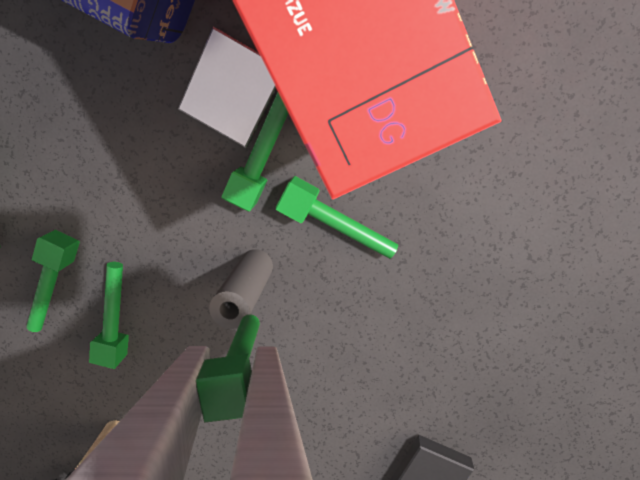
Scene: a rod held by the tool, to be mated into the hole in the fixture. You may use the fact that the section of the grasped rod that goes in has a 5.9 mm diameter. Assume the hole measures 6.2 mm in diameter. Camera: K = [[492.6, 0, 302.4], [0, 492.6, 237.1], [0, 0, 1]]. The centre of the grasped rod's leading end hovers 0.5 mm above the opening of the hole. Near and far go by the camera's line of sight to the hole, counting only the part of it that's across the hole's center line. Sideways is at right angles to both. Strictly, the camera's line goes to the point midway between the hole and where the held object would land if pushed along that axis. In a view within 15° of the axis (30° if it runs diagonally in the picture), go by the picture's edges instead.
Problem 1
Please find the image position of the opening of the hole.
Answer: [229, 310]
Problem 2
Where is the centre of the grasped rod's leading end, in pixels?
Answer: [250, 323]
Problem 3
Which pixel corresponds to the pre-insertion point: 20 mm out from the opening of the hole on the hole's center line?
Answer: [208, 344]
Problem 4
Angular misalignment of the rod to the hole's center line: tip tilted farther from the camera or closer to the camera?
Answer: Farther
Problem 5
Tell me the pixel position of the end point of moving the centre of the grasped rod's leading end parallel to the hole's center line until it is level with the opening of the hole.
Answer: [250, 322]
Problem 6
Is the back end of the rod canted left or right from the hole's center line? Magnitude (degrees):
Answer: Right, 2°
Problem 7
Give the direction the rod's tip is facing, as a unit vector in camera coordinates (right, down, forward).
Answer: [0.04, -0.22, 0.97]
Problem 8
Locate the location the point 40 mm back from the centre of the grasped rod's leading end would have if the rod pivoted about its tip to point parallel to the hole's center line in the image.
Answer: [209, 407]
